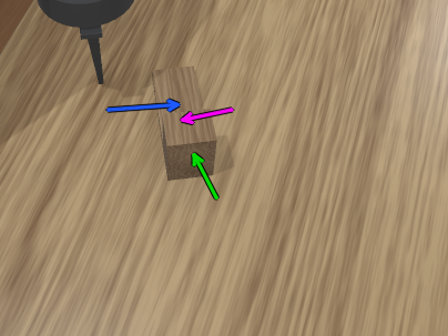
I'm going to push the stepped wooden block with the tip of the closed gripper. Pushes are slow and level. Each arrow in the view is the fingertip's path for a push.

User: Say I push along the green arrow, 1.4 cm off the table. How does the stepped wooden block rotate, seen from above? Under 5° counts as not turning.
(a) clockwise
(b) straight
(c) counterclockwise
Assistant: b

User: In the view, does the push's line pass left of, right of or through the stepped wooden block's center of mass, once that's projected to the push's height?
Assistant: Through it

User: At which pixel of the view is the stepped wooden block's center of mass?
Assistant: (185, 132)

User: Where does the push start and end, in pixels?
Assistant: From (216, 197) to (194, 155)
